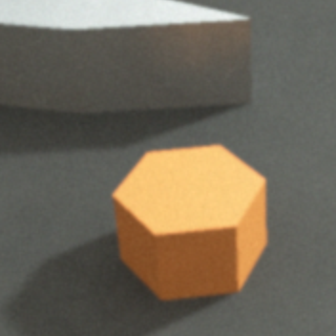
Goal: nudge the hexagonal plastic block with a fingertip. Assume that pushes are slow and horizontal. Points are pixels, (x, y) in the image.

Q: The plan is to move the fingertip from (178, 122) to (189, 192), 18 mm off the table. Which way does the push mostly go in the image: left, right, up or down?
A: down

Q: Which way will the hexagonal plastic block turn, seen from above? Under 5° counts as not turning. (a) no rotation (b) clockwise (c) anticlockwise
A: a
